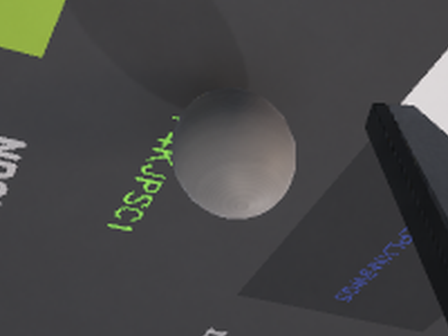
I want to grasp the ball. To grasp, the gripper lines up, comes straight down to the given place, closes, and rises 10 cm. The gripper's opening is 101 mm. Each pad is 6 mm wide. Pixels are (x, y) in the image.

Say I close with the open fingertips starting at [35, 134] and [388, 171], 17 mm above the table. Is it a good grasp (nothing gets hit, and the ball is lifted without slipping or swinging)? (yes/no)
yes
